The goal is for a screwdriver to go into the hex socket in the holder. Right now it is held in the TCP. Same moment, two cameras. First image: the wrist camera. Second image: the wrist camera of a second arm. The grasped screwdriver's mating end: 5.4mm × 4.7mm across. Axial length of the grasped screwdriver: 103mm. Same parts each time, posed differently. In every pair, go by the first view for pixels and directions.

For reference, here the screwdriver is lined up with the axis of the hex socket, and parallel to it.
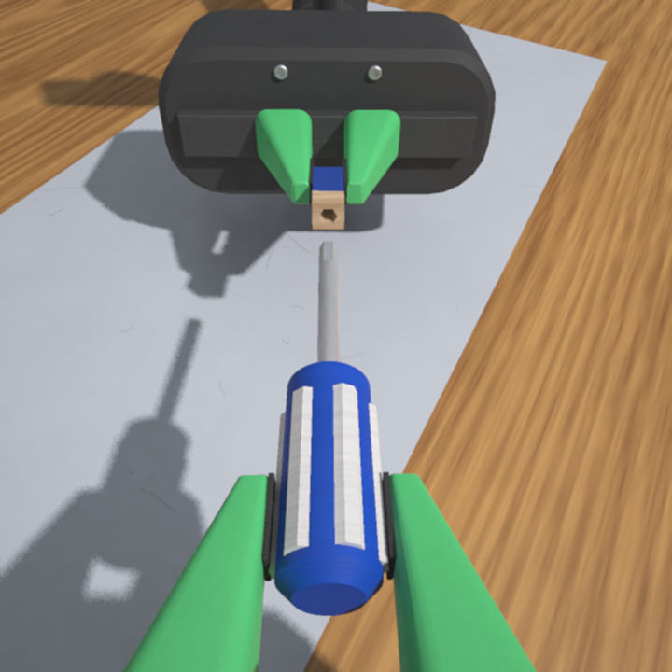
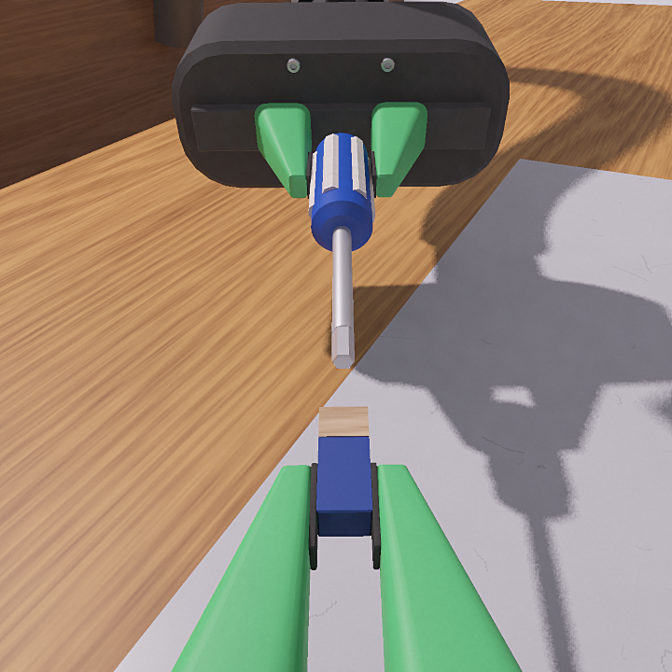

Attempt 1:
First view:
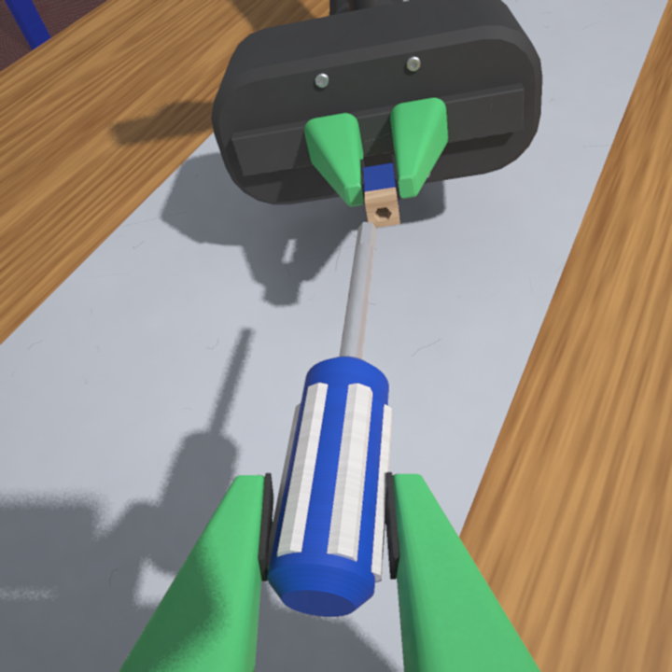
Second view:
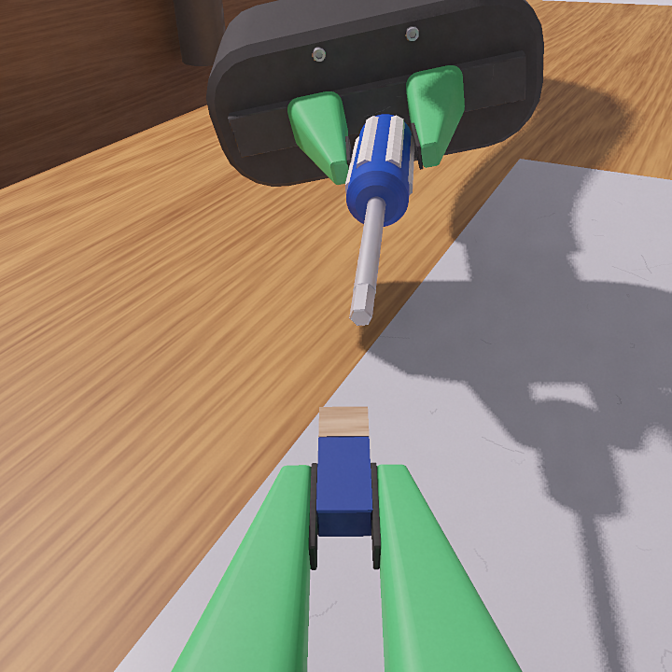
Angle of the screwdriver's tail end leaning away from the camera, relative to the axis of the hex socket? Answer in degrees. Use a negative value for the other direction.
+4

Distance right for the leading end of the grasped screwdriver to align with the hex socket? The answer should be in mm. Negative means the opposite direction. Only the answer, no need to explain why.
+4.8

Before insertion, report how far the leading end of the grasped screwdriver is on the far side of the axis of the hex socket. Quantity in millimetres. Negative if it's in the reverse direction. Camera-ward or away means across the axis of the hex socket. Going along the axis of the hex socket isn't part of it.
-9.4

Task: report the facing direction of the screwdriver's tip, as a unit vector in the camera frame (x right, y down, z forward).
[0.11, -0.73, 0.67]

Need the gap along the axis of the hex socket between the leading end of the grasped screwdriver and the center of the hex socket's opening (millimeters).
21.4 mm

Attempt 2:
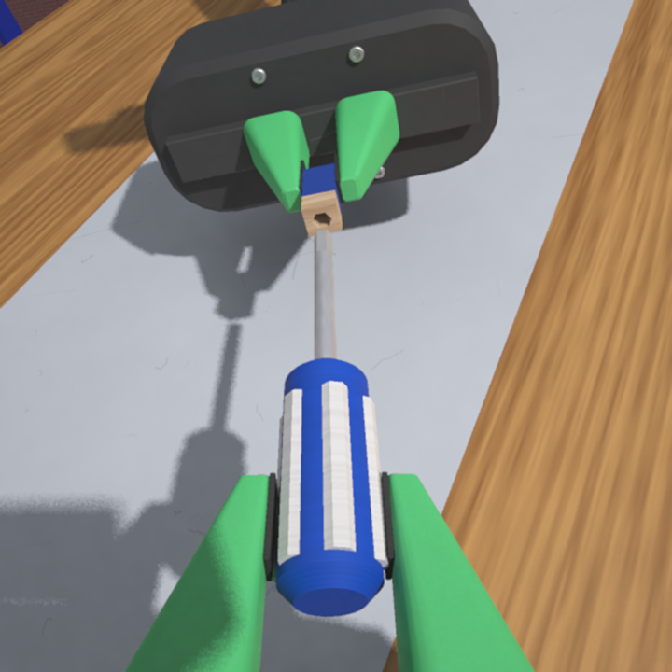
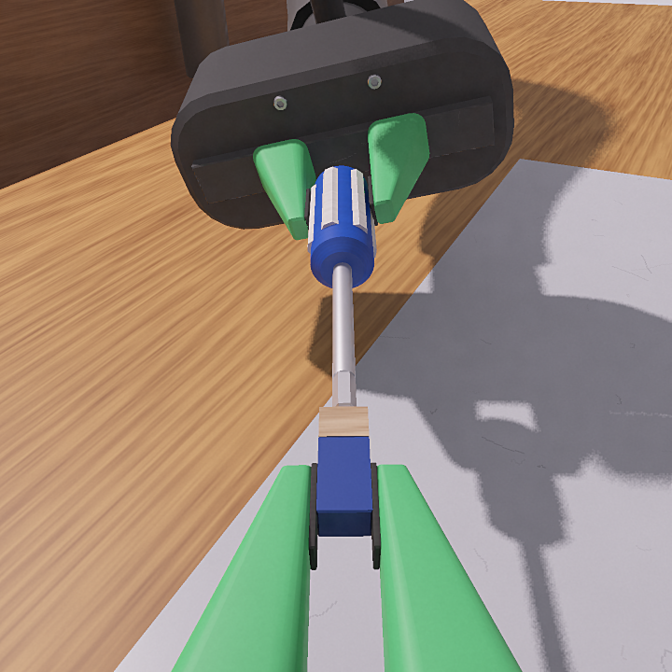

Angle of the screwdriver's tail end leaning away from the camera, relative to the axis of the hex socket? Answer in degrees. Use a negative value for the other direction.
+2

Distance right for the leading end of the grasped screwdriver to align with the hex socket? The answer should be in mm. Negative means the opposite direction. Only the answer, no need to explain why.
-0.3

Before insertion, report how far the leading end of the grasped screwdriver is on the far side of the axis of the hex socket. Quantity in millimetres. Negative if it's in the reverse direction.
+2.2

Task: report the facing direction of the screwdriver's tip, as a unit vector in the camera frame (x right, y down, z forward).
[-0.04, -0.71, 0.70]

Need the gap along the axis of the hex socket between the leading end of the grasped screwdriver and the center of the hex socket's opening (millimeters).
4.4 mm

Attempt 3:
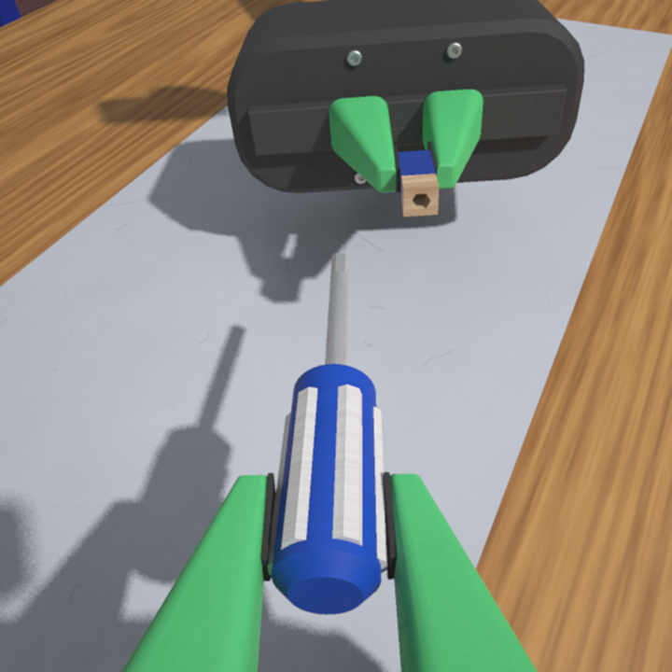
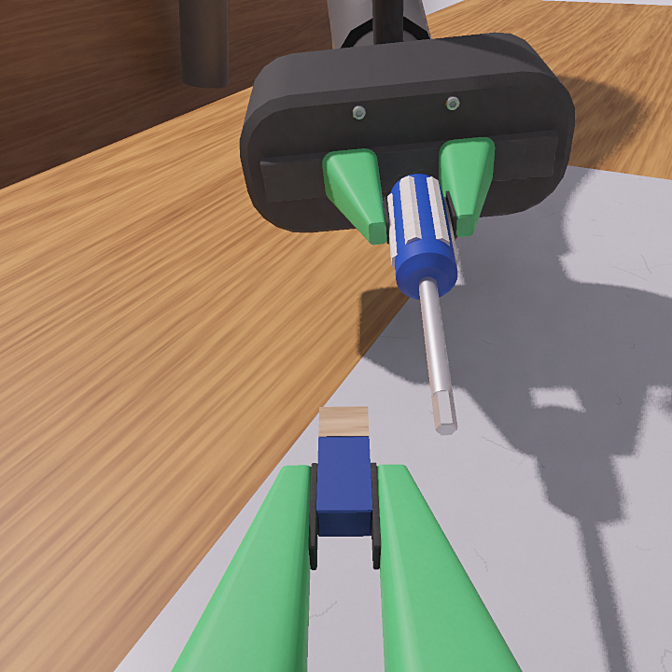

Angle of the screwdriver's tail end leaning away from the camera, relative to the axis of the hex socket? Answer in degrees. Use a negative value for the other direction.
-2

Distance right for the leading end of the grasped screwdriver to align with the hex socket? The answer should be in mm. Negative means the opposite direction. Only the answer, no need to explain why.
+24.8

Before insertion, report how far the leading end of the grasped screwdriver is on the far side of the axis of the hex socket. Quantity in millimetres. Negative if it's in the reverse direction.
+12.2

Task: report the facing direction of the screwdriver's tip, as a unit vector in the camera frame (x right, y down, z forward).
[0.02, -0.63, 0.77]

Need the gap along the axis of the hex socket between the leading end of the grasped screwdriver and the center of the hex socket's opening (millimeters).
7.4 mm
